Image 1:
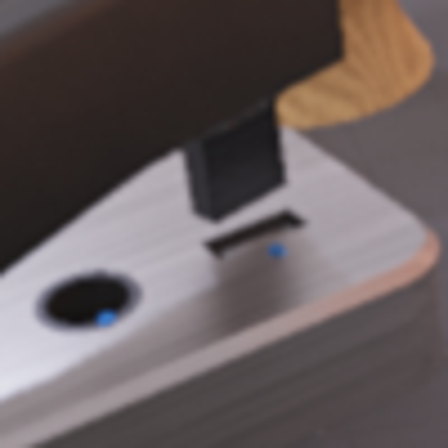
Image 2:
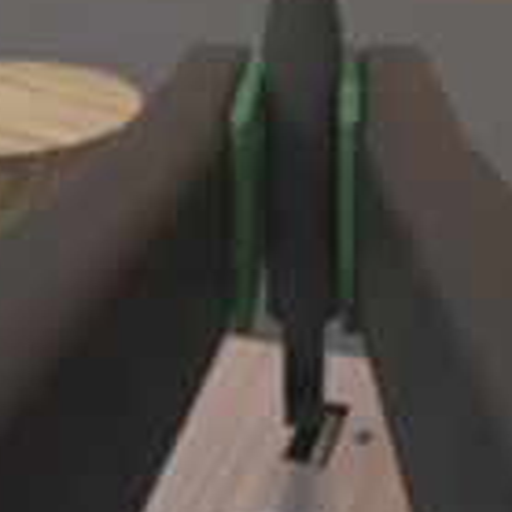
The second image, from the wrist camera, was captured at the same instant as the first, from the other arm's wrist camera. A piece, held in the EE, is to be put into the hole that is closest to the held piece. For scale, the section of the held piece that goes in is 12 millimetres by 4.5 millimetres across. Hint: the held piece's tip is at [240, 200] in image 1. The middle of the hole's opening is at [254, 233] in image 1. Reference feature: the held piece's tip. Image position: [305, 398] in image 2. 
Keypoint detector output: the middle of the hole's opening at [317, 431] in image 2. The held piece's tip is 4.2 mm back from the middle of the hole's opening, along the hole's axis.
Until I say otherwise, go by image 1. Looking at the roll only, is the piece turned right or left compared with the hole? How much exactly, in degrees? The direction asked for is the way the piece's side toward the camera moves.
Right, 13°

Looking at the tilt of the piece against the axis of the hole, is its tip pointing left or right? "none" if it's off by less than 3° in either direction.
none

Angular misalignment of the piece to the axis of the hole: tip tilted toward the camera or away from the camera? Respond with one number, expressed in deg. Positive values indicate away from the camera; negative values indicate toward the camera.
-2

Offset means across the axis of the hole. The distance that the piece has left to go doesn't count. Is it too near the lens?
No
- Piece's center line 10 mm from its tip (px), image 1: [229, 125]
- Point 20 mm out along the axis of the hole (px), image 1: [236, 84]
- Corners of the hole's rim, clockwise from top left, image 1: [198, 242], [288, 207], [310, 224], [219, 261]
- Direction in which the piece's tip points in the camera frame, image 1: [0.07, 0.84, 0.54]
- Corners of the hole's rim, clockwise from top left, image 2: [309, 397], [352, 404], [326, 468], [279, 459]
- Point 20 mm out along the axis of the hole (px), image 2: [324, 265]
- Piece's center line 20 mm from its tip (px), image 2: [304, 229]
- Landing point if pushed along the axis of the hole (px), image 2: [304, 432]
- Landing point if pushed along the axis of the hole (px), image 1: [244, 230]
